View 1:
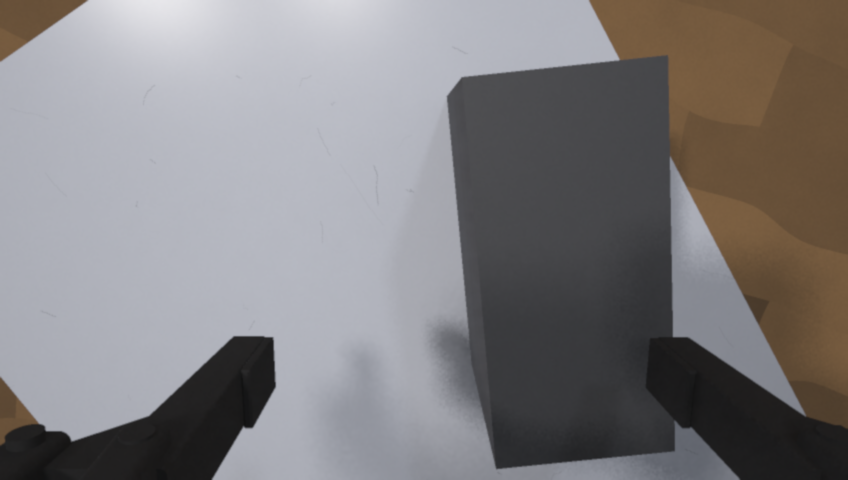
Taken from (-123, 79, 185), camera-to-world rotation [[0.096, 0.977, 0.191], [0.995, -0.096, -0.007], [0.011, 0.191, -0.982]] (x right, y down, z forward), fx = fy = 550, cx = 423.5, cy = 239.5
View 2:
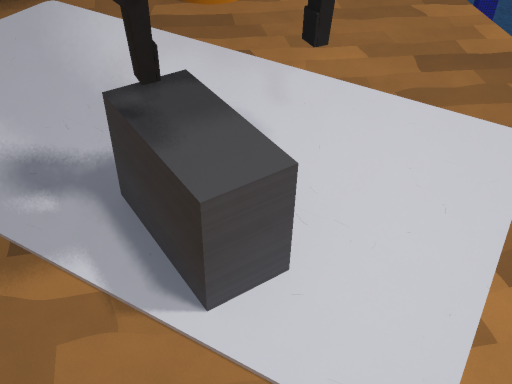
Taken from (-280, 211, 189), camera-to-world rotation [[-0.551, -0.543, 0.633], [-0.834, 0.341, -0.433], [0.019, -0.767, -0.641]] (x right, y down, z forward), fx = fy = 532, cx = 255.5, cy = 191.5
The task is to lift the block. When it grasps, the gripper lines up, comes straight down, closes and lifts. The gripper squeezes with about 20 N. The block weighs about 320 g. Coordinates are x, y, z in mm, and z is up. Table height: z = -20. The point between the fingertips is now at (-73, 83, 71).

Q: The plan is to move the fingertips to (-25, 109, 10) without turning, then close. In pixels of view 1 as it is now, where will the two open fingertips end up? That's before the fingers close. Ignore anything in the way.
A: (413, 411) and (649, 411)

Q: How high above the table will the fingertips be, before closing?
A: 30 mm

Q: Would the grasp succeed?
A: No.

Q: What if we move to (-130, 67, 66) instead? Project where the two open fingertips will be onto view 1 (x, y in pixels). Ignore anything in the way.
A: (161, 106) and (553, 109)

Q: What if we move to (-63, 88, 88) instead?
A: (284, 442) and (706, 442)
